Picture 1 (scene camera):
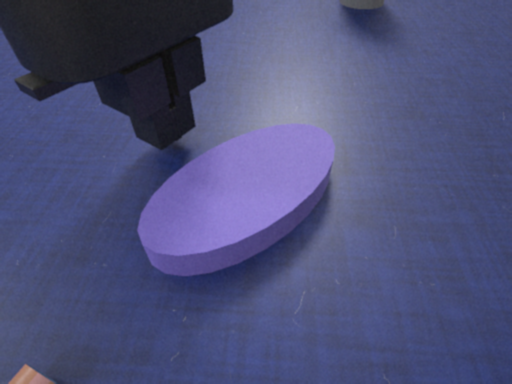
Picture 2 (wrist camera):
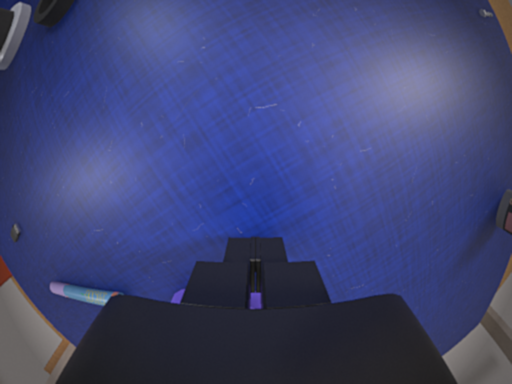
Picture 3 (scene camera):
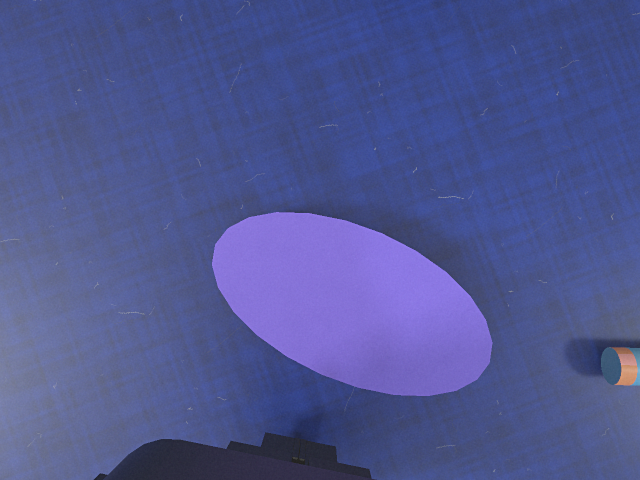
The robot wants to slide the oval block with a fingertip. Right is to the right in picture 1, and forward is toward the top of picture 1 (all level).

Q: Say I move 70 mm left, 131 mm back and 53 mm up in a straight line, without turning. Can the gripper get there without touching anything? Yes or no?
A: Yes
